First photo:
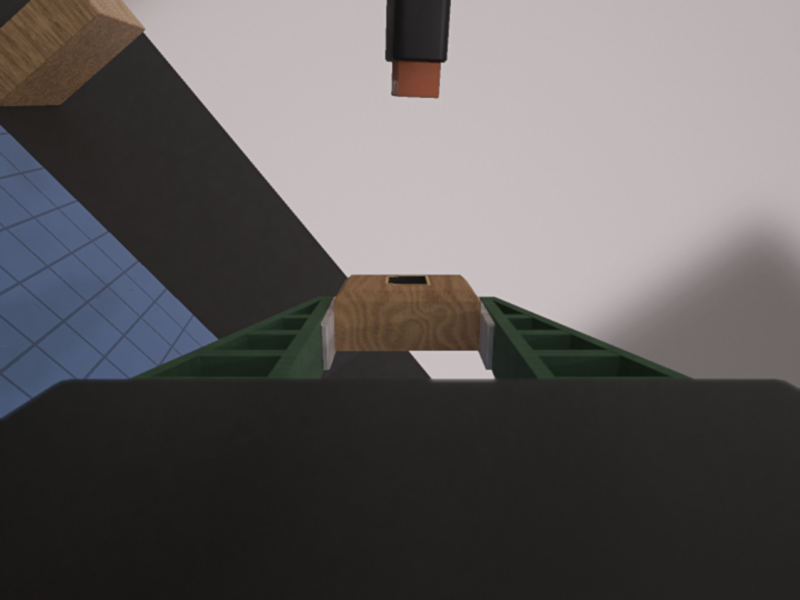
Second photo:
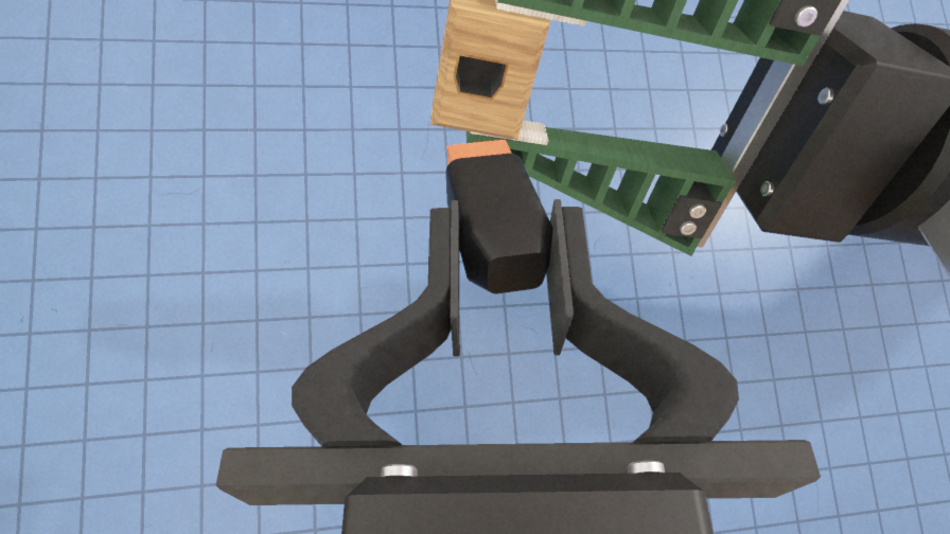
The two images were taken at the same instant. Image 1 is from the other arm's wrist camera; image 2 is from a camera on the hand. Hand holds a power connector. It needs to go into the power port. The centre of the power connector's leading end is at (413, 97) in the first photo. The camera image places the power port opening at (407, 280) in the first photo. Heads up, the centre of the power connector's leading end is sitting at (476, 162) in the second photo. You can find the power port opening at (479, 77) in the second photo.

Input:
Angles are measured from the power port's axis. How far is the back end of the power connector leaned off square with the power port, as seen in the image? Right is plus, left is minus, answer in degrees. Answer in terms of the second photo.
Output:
10°

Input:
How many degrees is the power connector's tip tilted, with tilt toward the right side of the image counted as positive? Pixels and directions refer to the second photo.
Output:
-10°

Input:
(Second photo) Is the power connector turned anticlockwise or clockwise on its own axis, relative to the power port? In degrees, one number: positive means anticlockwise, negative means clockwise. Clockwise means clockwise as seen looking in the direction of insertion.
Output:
12

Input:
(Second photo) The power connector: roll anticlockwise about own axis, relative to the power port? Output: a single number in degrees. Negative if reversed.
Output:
12

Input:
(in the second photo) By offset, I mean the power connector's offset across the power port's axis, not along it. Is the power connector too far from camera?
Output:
No

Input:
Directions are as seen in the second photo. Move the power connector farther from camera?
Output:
Yes
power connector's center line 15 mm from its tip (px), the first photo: (416, 35)
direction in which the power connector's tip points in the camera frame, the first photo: [-0.04, 0.92, 0.39]
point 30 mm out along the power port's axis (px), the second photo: (481, 126)
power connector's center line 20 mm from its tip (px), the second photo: (494, 211)
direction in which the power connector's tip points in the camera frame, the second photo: [-0.19, -0.65, 0.73]
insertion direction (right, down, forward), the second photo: [-0.01, -0.67, 0.75]
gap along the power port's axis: 5.07 cm
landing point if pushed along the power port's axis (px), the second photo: (473, 71)
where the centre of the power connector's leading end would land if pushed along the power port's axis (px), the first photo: (412, 279)

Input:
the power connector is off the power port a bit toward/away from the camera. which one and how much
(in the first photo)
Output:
away, 2.0 mm

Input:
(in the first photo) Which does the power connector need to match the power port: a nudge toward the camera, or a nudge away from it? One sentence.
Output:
It needs a nudge toward the camera.
